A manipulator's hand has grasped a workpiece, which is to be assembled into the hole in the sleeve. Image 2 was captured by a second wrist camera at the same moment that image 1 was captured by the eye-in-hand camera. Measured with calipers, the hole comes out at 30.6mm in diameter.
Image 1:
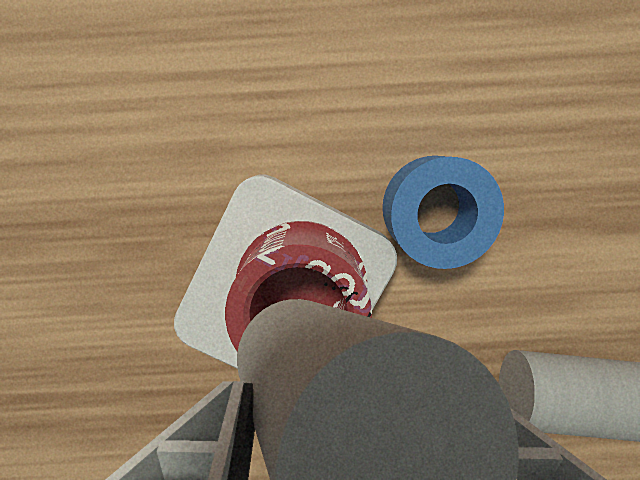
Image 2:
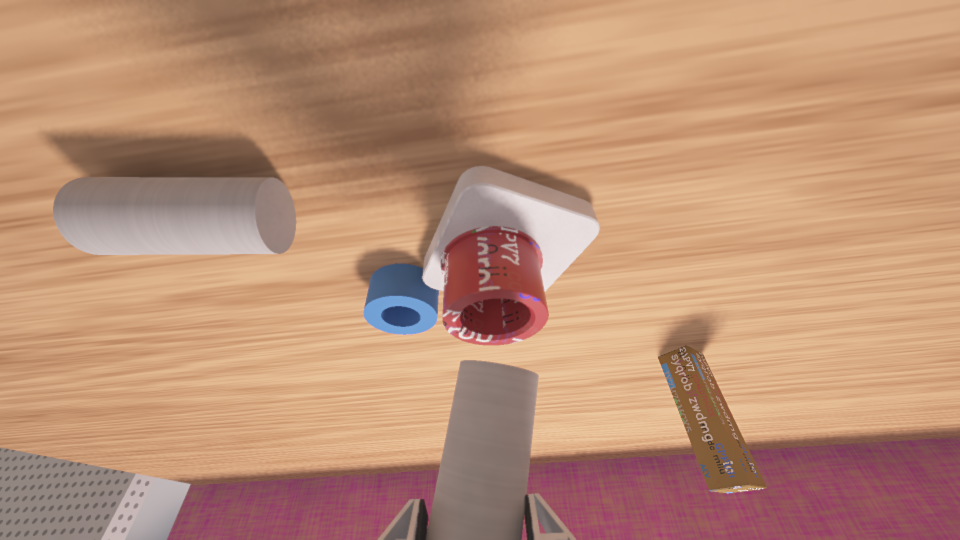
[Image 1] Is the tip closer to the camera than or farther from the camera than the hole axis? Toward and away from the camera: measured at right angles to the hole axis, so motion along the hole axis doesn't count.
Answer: Farther
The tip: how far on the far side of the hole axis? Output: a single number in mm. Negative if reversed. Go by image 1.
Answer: +2.5
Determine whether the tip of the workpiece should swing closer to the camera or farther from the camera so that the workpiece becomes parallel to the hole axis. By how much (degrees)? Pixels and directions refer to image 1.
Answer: 17° closer
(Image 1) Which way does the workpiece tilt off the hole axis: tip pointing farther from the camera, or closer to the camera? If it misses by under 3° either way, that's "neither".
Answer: Farther
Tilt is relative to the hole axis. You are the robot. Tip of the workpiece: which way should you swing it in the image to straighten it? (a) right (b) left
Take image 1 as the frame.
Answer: a
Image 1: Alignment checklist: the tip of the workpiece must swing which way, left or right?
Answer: right
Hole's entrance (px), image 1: [298, 316]
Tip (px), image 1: [295, 357]
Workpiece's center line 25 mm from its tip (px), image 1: [317, 378]
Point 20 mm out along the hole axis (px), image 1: [296, 344]
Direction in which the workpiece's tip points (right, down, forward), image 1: [-0.24, 0.07, 0.97]
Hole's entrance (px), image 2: [495, 321]
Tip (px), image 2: [499, 369]
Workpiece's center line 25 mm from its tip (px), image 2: [488, 441]
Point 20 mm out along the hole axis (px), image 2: [498, 365]
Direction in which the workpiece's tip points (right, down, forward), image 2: [0.17, -0.91, 0.39]
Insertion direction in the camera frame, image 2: [-0.03, -0.77, 0.64]
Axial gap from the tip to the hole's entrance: 22.5 mm
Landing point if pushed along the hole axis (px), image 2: [495, 318]
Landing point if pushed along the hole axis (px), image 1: [298, 324]
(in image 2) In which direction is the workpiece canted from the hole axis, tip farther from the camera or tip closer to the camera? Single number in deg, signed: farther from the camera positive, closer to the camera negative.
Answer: -16
